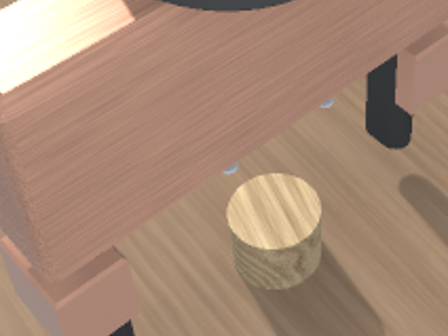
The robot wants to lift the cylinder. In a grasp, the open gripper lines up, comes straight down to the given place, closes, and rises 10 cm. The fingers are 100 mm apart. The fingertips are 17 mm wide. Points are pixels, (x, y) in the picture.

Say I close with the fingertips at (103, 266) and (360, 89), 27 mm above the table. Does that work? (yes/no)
no
